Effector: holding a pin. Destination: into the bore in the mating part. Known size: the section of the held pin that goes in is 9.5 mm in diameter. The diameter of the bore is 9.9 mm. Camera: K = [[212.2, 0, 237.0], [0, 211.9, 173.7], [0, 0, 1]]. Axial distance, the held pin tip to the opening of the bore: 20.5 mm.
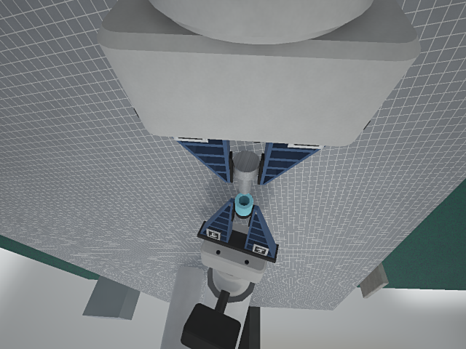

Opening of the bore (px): (244, 200)
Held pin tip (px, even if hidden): (244, 189)
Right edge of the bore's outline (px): (249, 200)
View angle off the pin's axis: 26°
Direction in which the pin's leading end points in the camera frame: [0.00, 0.50, 0.87]
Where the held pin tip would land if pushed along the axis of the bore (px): (244, 199)
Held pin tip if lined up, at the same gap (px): (244, 190)
